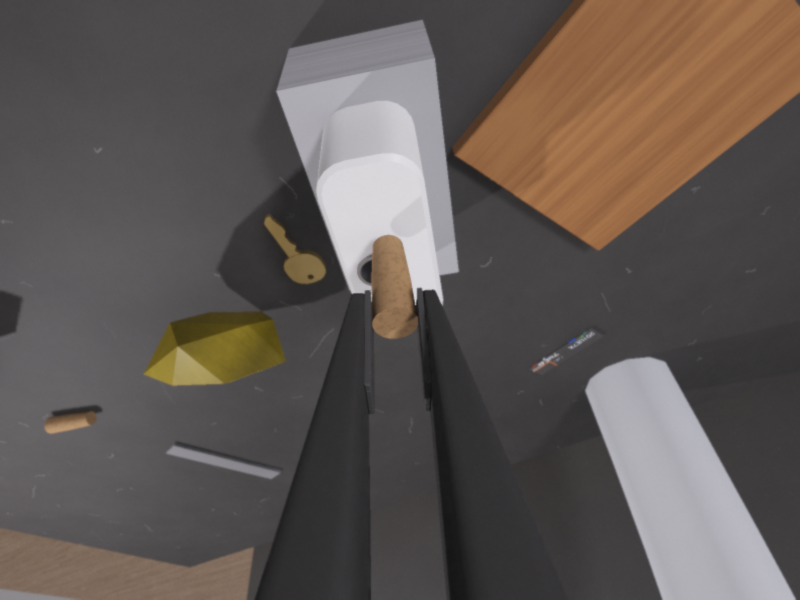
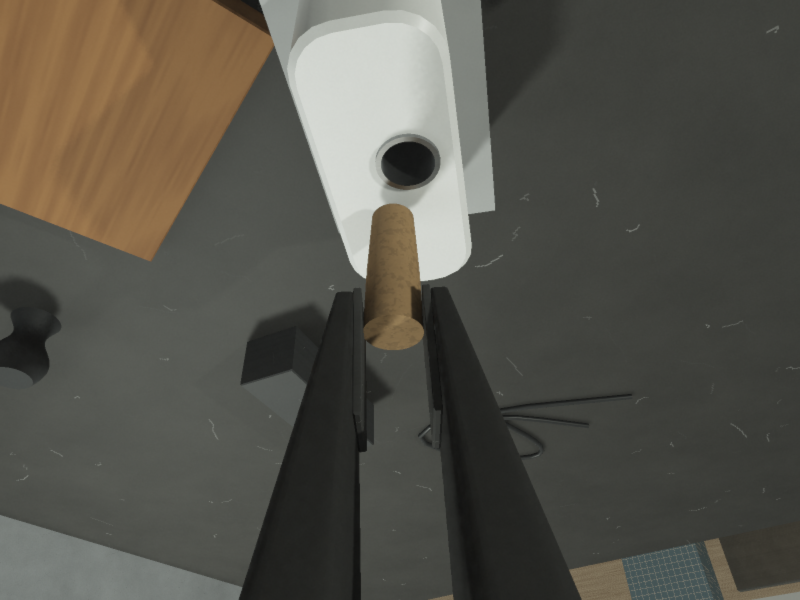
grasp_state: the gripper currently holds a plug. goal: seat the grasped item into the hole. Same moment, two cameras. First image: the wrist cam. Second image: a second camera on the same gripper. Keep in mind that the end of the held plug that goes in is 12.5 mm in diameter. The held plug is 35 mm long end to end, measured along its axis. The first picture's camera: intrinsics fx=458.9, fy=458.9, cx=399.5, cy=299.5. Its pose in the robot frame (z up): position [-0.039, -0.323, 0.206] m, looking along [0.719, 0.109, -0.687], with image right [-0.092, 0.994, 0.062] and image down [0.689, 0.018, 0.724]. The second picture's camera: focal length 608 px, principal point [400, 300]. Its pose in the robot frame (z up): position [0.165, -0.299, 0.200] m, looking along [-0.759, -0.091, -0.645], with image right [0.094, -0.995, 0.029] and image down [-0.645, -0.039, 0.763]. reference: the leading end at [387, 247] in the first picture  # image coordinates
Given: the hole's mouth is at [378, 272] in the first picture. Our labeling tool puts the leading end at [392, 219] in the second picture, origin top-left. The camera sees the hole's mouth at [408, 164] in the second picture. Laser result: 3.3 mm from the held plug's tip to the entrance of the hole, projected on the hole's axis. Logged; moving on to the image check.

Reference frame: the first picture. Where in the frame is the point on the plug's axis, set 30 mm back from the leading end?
[394, 310]
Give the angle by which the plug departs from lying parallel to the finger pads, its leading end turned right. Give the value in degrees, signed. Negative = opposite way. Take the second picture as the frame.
2
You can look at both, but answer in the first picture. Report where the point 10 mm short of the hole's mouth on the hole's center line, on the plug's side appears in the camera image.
[378, 291]
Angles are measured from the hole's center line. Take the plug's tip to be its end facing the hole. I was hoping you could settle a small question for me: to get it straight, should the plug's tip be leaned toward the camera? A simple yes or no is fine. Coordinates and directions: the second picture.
No
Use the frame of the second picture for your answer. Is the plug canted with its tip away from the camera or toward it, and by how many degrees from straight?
Tip toward the camera, 2°
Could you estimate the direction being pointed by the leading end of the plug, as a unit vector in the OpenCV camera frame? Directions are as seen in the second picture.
[-0.01, -0.78, 0.62]
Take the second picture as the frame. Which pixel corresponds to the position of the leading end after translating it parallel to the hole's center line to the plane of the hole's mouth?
[392, 210]
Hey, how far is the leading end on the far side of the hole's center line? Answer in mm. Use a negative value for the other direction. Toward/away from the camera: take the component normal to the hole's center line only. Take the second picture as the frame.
14.2
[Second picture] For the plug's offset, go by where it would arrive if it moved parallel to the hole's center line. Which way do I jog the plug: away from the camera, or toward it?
toward
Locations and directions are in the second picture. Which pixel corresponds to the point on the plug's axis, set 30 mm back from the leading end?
[393, 313]
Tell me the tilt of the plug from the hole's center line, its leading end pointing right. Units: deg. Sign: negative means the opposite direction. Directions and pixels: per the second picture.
1
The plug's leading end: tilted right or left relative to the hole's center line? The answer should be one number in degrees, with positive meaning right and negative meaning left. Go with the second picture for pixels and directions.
1
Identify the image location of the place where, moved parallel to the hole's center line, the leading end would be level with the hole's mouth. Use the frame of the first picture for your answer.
[387, 241]
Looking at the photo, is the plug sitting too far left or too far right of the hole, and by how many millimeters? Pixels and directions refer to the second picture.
Too far left, 4.3 mm
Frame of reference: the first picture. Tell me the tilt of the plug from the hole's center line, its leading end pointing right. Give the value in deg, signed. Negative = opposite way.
-1
